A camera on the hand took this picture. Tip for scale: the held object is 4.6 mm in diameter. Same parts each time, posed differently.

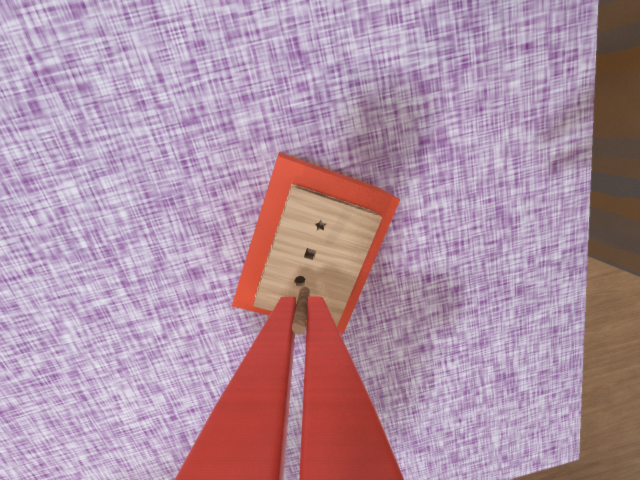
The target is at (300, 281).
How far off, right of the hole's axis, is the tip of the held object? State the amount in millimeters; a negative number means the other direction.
1.4

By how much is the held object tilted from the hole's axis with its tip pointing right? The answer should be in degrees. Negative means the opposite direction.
6

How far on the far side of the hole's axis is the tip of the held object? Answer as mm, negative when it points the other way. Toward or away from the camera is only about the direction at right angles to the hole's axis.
-2.0
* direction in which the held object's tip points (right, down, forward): [0.01, -0.18, 0.98]
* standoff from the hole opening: 15.2 mm

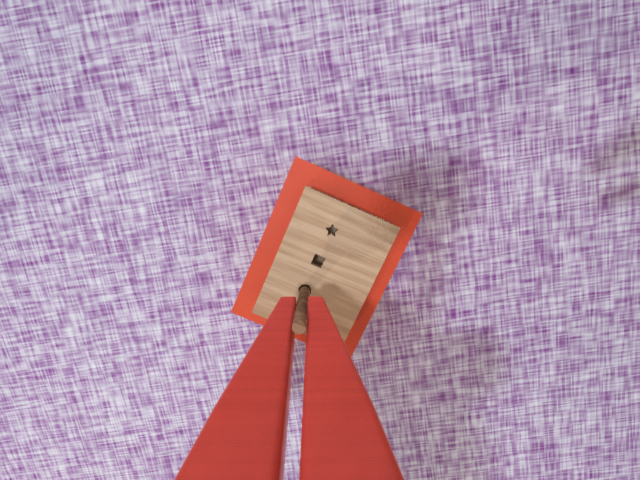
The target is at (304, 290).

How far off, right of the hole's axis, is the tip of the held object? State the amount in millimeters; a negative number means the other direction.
0.0

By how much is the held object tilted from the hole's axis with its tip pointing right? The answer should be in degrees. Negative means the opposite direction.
0

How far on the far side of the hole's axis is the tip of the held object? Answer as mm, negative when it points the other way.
0.0
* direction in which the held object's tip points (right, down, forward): [0.01, -0.18, 0.98]
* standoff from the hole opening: 1.6 mm

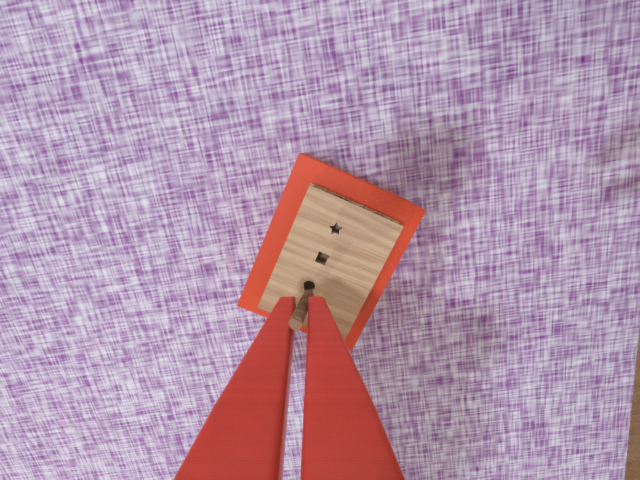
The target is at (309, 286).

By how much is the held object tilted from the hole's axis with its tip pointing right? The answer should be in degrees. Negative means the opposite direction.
5

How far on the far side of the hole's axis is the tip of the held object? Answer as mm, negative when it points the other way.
1.4
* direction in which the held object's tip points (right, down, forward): [0.09, -0.10, 0.99]
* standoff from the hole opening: 5.4 mm

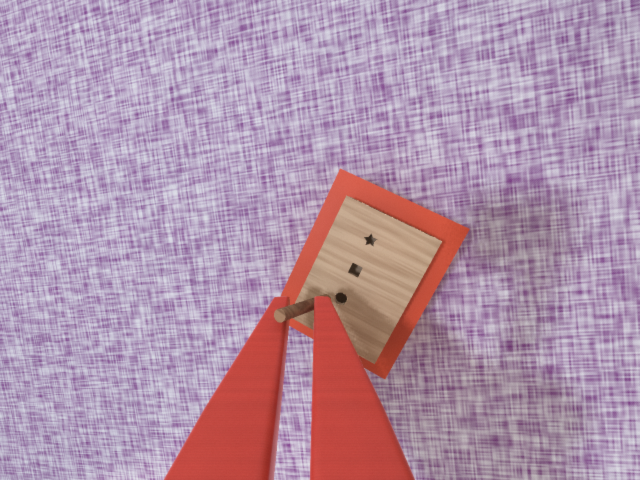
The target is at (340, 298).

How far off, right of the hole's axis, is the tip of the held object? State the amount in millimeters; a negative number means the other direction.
-5.5

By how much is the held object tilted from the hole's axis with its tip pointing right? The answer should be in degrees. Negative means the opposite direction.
15

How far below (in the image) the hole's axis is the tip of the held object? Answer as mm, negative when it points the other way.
-0.9
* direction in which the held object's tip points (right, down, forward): [0.46, 0.01, 0.89]
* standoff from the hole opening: 5.3 mm

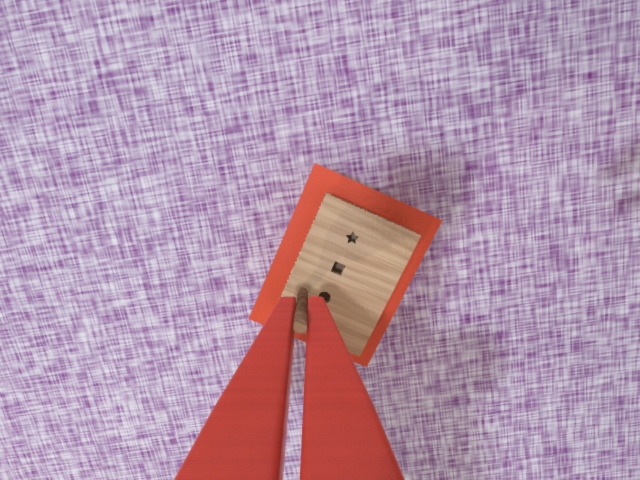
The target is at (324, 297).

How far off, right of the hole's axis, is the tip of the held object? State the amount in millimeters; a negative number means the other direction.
-9.6

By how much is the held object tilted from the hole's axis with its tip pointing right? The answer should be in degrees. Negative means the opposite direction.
-2

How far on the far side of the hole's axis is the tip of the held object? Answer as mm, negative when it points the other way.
-1.9
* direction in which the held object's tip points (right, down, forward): [-0.03, -0.16, 0.99]
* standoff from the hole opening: 0.7 mm

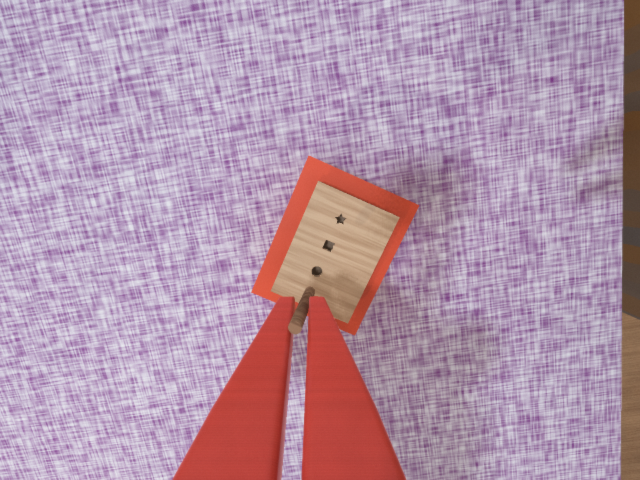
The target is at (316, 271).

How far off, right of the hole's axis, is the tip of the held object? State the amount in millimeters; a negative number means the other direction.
-2.4

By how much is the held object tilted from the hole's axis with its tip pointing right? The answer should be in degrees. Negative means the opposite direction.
6

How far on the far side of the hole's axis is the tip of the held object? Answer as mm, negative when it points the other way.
2.1
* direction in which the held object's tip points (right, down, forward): [0.11, -0.19, 0.98]
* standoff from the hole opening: 24.5 mm

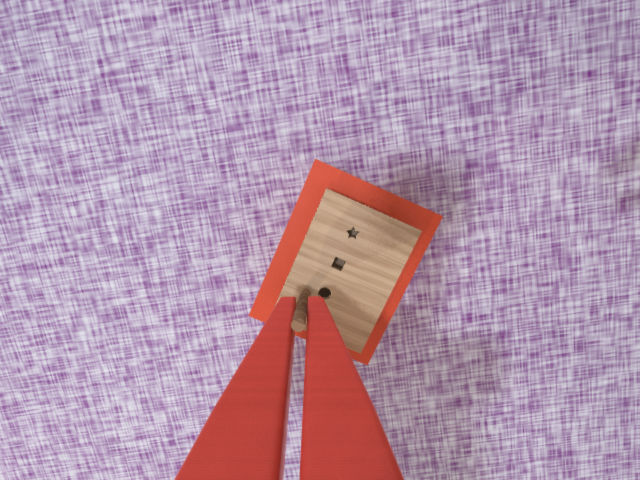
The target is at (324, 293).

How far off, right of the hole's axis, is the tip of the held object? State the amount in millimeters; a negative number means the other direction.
-8.3

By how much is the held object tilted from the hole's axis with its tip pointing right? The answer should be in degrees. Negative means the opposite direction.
1
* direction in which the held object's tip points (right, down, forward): [0.03, -0.14, 0.99]
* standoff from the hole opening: 0.2 mm

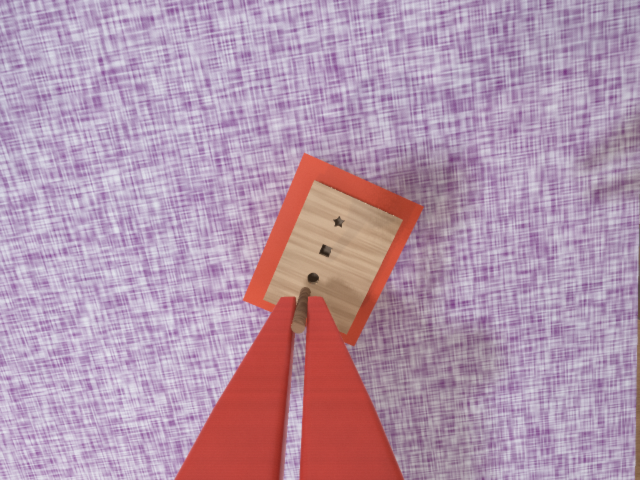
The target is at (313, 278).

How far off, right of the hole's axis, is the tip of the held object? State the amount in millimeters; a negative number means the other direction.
-2.6

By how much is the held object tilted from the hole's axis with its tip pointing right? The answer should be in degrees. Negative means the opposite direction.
1

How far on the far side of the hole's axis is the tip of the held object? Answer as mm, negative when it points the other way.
2.9
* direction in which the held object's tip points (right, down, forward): [0.03, -0.17, 0.99]
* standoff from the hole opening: 11.6 mm
